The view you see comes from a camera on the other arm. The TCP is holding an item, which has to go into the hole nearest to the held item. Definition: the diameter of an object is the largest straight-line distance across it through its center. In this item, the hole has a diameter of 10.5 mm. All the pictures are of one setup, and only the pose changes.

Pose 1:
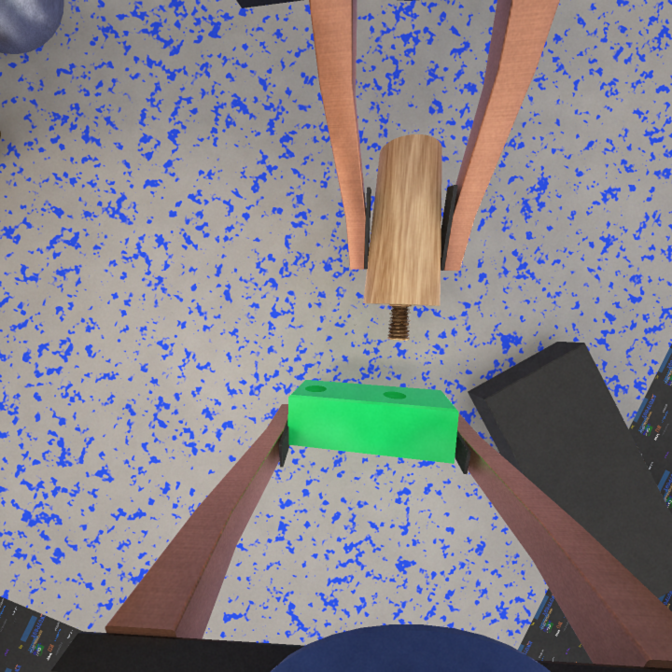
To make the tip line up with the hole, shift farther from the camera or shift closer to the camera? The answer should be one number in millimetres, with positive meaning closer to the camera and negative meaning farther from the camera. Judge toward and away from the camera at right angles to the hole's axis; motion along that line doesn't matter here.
0.0
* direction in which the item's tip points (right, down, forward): [-0.04, 0.99, 0.11]

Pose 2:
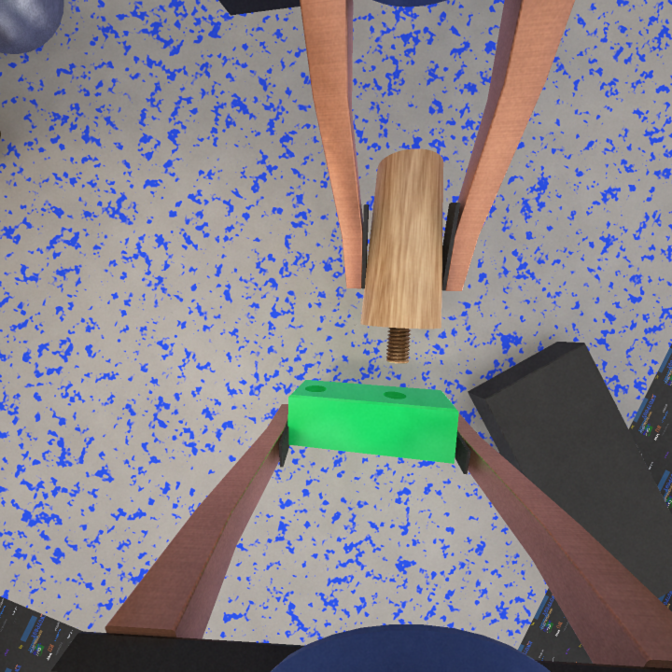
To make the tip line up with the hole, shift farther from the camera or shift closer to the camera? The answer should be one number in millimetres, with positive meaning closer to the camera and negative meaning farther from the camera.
-6.9
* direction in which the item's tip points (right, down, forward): [-0.04, 0.99, 0.11]

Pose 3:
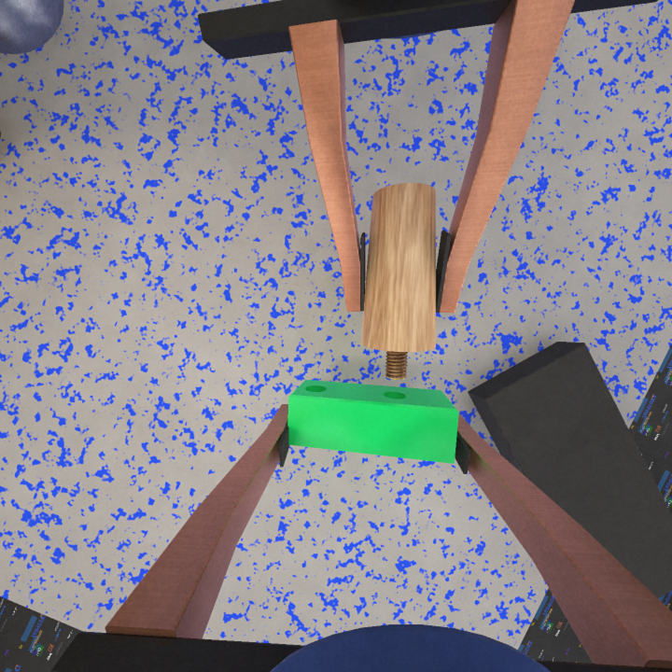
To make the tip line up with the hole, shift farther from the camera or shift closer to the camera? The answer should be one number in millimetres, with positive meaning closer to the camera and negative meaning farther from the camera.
1.4
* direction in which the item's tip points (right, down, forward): [0.00, 0.99, 0.17]

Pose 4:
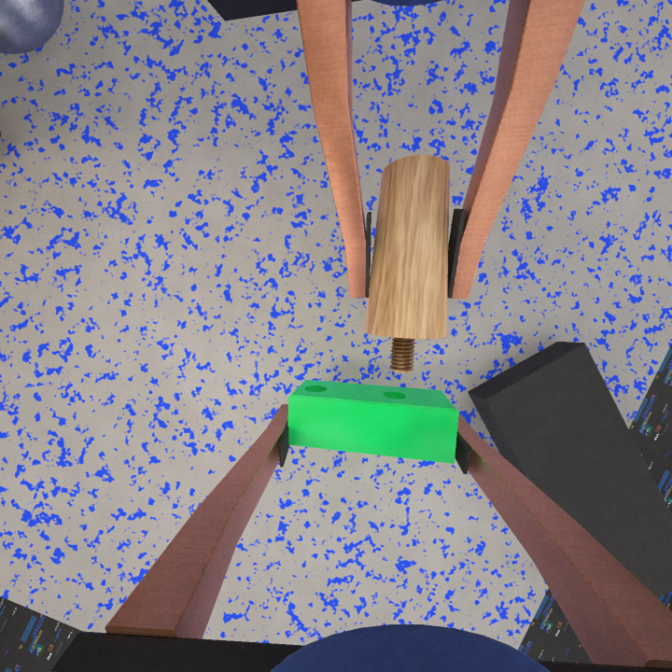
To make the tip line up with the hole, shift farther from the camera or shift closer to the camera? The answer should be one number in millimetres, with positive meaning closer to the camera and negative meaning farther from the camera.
-8.3
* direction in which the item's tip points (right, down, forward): [-0.04, 0.99, 0.12]

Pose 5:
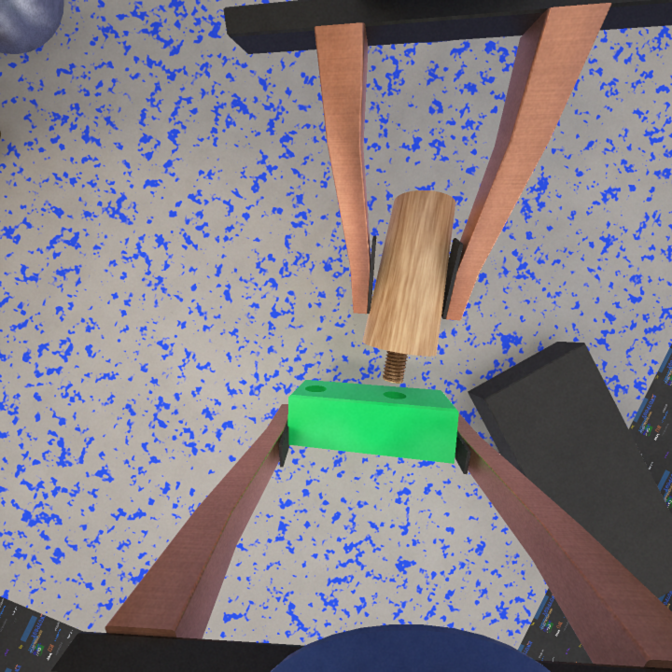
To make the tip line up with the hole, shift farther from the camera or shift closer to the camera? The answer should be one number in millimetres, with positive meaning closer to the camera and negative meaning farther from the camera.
0.5
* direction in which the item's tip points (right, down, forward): [-0.15, 0.98, 0.12]
